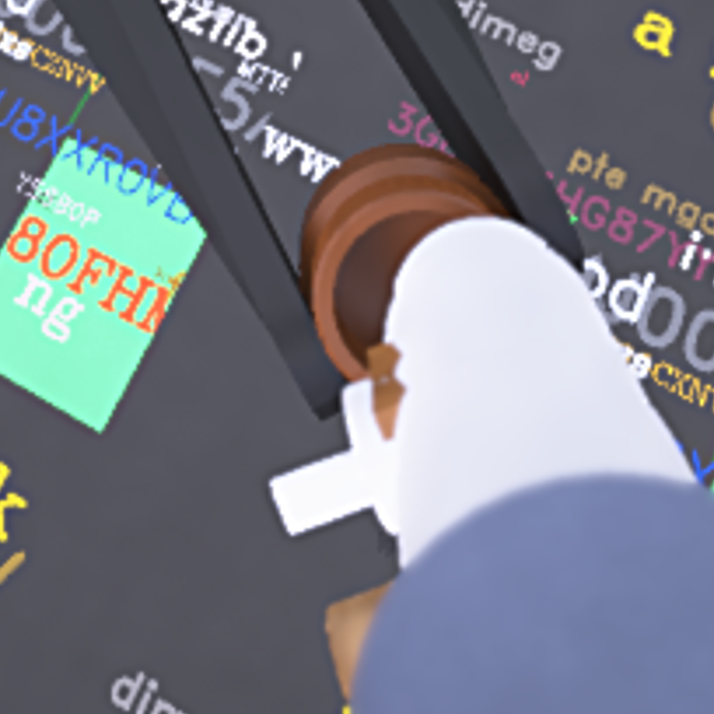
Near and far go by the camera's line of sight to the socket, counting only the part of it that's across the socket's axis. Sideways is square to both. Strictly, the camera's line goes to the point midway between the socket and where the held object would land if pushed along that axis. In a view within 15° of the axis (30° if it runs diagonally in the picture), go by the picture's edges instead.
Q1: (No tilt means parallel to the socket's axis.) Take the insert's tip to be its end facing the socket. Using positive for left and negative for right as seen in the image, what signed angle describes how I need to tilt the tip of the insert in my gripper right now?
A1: 4°

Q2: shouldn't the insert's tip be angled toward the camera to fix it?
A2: no

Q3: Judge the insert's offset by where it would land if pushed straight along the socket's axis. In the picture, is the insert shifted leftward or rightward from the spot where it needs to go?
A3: It's shifted rightward.

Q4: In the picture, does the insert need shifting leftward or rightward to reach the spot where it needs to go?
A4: It needs shifting leftward.
